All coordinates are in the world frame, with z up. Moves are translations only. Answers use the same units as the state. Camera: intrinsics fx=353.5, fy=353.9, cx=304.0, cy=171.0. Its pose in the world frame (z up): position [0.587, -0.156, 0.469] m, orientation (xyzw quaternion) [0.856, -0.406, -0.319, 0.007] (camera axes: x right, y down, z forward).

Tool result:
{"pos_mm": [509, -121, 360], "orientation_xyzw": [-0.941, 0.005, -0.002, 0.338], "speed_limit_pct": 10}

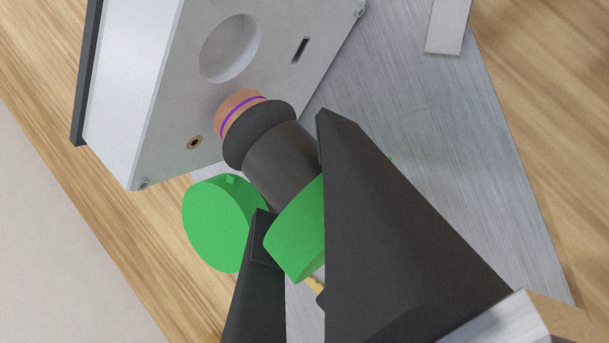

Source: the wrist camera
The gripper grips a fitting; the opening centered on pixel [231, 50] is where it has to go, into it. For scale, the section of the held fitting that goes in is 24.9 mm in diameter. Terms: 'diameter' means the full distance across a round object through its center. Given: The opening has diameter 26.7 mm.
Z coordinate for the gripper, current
360 mm
